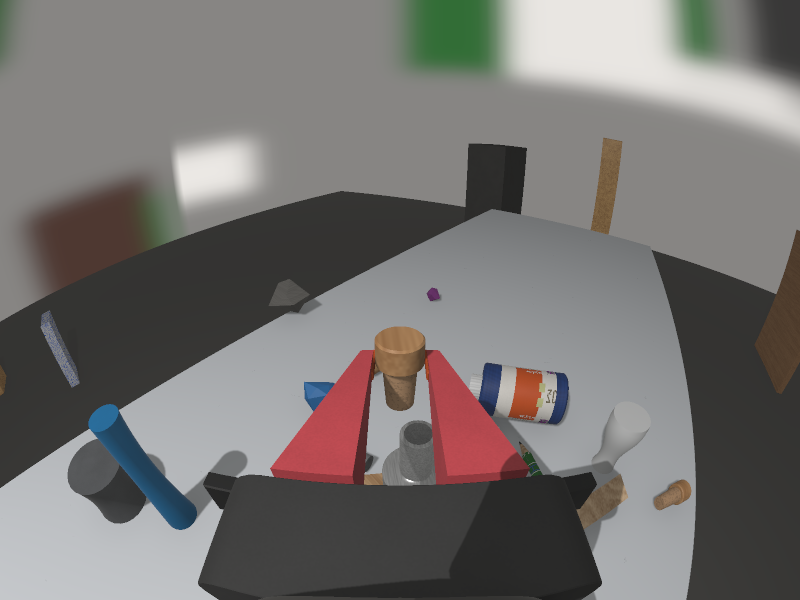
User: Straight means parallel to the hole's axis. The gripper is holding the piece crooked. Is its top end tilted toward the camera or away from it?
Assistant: away
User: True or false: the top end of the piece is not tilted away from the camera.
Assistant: False
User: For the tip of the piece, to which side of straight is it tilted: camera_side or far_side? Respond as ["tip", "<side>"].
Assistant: ["tip", "camera_side"]
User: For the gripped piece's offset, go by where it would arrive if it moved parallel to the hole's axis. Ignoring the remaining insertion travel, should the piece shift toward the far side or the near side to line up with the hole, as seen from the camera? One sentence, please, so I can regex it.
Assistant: It should shift toward the far side.
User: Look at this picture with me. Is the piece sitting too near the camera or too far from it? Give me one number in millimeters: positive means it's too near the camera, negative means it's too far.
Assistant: +7.2 mm
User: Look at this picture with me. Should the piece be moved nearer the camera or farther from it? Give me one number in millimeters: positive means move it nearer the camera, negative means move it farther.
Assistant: -7.2 mm
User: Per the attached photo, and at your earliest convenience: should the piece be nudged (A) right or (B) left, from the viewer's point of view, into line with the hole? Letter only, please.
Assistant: A
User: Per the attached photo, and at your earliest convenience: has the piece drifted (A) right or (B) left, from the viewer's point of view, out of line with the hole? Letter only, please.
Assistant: B
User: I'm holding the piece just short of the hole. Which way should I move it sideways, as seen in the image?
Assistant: Right.
